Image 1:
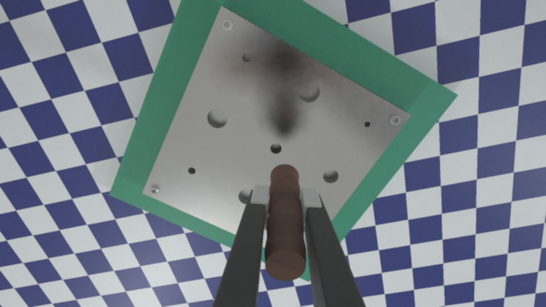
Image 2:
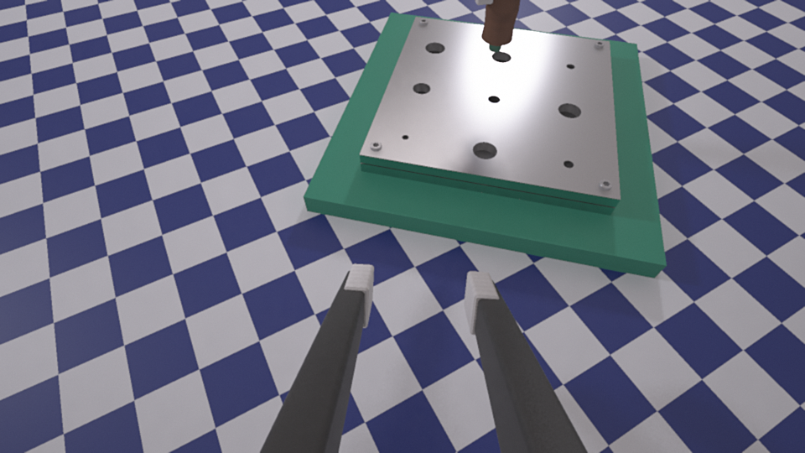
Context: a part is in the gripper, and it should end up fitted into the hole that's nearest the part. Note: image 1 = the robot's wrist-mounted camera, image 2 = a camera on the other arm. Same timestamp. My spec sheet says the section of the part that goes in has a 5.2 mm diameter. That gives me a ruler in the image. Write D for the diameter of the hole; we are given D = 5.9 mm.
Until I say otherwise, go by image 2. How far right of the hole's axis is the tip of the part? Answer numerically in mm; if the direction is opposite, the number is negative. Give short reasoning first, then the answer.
Tip at (494,49), hole at (494,99)
Gap along the axis ≈ 25.5 mm
Pushed straight in, it lands at (484,100)
Its miss has a component of 8.8 px left
Scale that way ≈ 2.23 px/mm
Offset = 8.8 / 2.23 = 3.9 mm
Answer: -3.9
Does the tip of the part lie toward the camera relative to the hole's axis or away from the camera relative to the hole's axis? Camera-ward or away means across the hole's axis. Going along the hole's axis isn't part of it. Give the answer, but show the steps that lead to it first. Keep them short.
Image 2: tip at (494,49), hole at (494,99)
Image 1: tip at (284,171), hole at (275,148)
Let g be the gap along the axis, d the offset away from image 2's camera, and s the offset to the right in image 2
s ≈ -4.0 mm
In image 2 it looks 19.2 mm out along the axis: 0.8 g + 0.61 d + 0.01 s = 19.2
In image 1 it looks 10.0 mm out along the axis: 0.39 g + 0.83 d - 0.41 s = 10.0
Solving: g = 25.5 mm, d = -1.9 mm
Answer: toward
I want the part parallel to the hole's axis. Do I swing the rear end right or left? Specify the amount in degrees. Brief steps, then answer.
Tip at (494,49)
10 mm back along its center line: (498,25)
If it were straight, that would be at (498,25)
The difference has a component of 0.0 px left
At about 2.61 px/mm, that's 0.0 / 2.61 = 0.0 mm
Its rear end leans asin(0.0 / 10) = 0° that way
Answer: 0°
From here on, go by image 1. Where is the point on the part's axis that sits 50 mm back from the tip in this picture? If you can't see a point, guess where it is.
(285,246)
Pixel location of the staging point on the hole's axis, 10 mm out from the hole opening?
(275,156)
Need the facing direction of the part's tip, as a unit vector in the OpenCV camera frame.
[0.03, -0.41, 0.91]
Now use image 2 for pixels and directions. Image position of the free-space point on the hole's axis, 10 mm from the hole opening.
(497,80)
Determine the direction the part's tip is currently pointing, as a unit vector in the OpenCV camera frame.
[0.00, 0.58, 0.81]
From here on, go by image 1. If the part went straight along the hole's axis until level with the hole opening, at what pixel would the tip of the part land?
(284,149)
